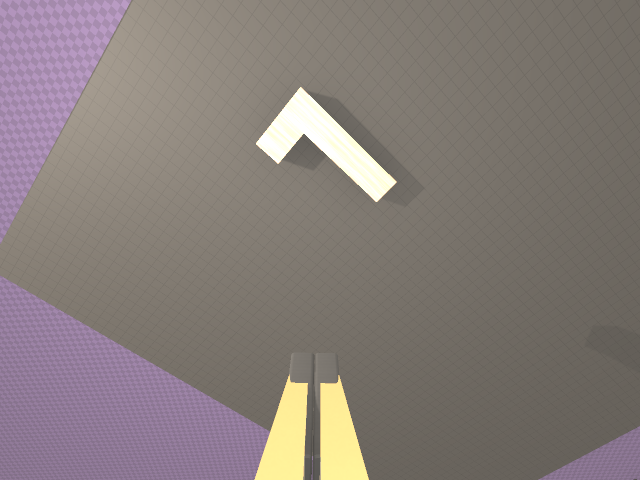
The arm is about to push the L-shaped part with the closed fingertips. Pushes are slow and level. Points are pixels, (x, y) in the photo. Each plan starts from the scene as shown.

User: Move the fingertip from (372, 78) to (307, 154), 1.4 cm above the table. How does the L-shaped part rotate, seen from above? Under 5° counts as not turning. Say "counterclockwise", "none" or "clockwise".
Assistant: counterclockwise

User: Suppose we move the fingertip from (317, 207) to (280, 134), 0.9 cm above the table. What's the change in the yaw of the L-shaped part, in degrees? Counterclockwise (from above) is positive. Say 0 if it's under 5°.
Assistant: -26

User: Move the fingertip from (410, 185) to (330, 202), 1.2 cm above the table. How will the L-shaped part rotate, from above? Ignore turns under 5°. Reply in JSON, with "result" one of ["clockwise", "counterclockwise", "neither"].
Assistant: {"result": "clockwise"}

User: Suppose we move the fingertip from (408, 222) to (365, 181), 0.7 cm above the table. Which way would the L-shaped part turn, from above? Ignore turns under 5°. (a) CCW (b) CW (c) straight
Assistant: c

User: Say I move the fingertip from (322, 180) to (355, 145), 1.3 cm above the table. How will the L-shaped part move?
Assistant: It slides, and turns counterclockwise by about 35° (seen from above).

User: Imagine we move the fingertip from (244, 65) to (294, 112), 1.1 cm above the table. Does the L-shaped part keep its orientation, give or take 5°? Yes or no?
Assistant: Yes
